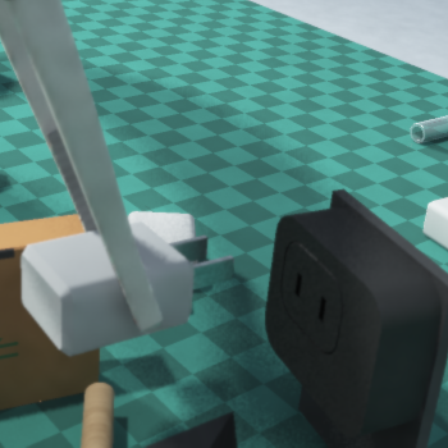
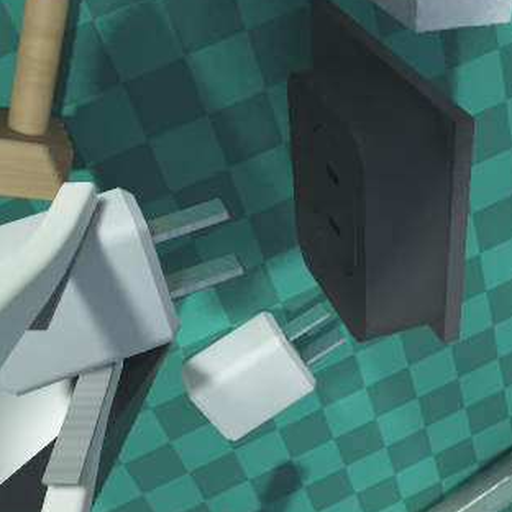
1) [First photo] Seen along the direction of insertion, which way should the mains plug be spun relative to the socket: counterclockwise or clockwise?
It should be spun clockwise.

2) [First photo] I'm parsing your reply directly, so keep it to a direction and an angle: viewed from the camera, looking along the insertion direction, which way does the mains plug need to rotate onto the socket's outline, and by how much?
clockwise 3°

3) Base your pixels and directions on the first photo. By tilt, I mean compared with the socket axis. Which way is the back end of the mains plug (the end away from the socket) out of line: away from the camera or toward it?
Toward it

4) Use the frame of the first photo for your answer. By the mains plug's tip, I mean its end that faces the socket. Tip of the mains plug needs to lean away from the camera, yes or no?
No

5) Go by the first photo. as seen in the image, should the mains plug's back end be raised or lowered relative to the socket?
it should be raised.

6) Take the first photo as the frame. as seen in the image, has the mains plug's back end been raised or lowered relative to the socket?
it's been lowered.

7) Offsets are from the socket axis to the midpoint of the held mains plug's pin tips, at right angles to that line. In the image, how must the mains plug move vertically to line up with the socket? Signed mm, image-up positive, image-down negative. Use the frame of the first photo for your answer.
-15.1 mm

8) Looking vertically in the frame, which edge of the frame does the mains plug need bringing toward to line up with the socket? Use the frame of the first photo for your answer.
The bottom edge
